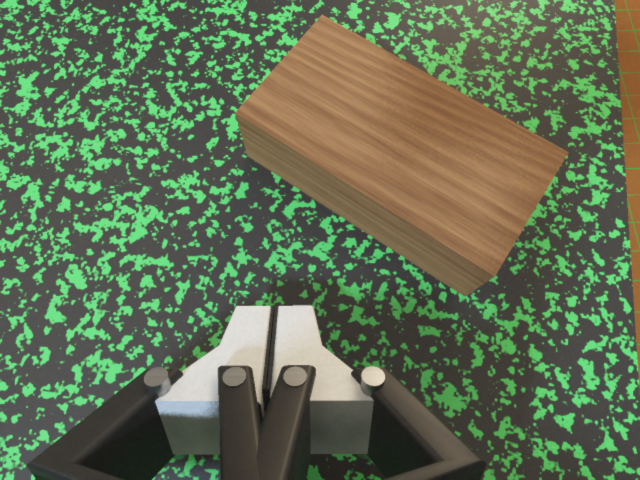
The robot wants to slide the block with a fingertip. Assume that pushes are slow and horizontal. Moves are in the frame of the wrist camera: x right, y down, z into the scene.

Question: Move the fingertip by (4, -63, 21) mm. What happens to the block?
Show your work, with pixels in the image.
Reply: The push goes from (276, 333) to (296, 103).
In the image, it goes mostly up.
The center of mass is at (392, 154). Projected to the push's height, it's at (391, 160).
The push's line passes left of the center of mass.
Pushing up, left of the center of mass, turns it clockwise.
Answer: It slides, and turns clockwise by about 25° (seen from above).

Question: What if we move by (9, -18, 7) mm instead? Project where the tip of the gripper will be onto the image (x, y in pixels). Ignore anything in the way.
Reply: (312, 261)
